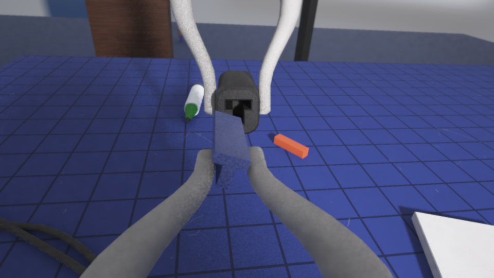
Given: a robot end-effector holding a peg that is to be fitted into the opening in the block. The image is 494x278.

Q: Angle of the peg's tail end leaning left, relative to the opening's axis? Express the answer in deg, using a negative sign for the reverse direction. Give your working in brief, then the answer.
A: Tip at (224, 126)
30 mm back along its center line: (226, 151)
If it were straight, that would be at (223, 152)
The difference has a component of 3.1 px right
At about 2.45 px/mm, that's 3.1 / 2.45 = 1.3 mm
Its tail end leans asin(1.3 / 30) = 2° that way, so its tip points left
=> -2
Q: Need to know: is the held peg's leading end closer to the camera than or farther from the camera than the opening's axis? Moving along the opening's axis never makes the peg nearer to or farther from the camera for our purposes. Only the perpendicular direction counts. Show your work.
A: Tip at (224, 126), opening at (238, 112)
Gap along the axis ≈ 25.6 mm
Pushed straight in, it lands at (225, 110)
Its miss has a component of 2.6 px closer to the camera
Scale that way ≈ 1.63 px/mm
Offset = 2.6 / 1.63 = 1.6 mm
=> Closer
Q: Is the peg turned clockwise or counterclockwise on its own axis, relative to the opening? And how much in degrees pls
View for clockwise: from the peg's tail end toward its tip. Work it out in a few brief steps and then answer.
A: Across its tip, its midline runs from (211, 122) to (236, 129)
Matched to the opening, that would run from (211, 126) to (237, 125)
So it's rolled about 18° clockwise
=> 18° clockwise
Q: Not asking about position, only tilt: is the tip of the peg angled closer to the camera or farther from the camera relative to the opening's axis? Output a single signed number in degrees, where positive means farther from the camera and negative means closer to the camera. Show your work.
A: Tip at (224, 126)
30 mm back along its center line: (226, 151)
If it were straight, that would be at (223, 152)
The difference has a component of 0.8 px closer to the camera
At about 2.2 px/mm, that's 0.8 / 2.2 = 0.4 mm
Its tail end leans asin(0.4 / 30) = 1° that way, so its tip points farther from the camera
=> +1
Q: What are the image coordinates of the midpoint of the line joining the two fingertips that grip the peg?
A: (230, 152)
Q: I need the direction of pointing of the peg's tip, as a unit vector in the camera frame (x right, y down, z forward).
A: [-0.10, -0.39, 0.92]
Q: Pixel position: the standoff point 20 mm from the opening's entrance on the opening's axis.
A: (239, 124)
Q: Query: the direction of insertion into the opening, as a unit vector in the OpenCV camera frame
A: [-0.05, -0.40, 0.91]
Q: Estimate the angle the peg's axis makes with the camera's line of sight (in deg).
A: 20
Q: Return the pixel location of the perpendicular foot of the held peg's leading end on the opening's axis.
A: (239, 128)
